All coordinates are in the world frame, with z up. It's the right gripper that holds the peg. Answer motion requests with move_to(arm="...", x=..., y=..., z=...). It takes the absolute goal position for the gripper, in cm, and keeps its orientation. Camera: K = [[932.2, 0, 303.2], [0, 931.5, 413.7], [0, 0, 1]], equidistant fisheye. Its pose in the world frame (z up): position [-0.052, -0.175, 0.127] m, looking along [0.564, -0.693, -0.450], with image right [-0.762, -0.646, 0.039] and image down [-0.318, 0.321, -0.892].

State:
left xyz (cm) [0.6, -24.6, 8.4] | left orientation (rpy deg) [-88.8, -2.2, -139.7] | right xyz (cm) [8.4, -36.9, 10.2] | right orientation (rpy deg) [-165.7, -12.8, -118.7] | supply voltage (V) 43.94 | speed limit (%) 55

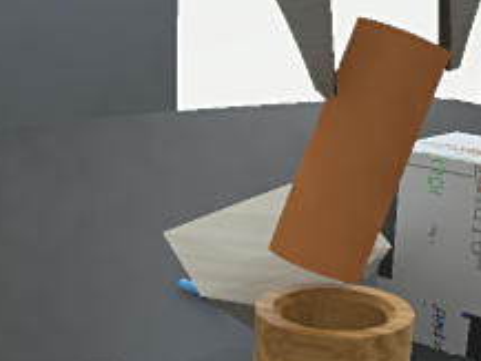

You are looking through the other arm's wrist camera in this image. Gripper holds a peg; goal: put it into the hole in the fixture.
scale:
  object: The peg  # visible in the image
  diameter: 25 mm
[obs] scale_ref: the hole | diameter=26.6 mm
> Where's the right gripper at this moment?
[8.4, -36.9, 10.2]
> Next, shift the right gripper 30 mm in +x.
move_to(arm="right", x=11.4, y=-36.9, z=10.2)
